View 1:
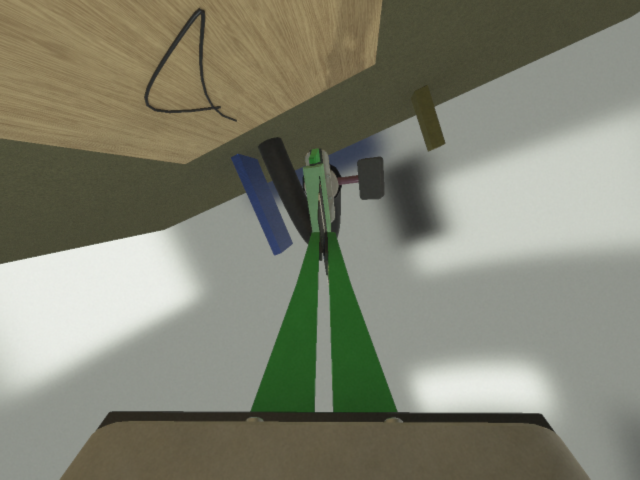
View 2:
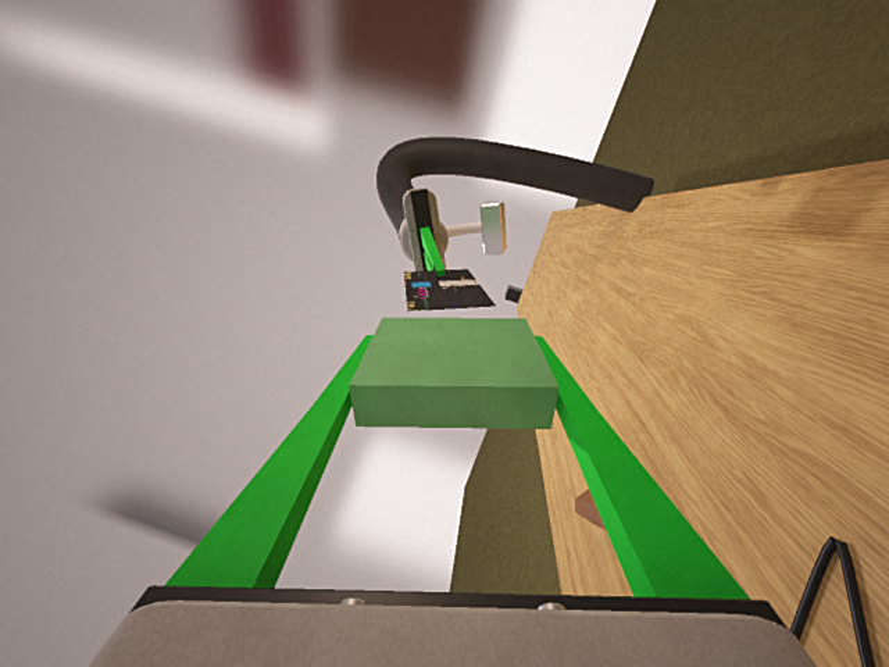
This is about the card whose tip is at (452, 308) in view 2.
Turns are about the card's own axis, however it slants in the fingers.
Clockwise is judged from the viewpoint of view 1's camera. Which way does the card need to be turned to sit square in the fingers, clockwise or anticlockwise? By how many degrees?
7° clockwise
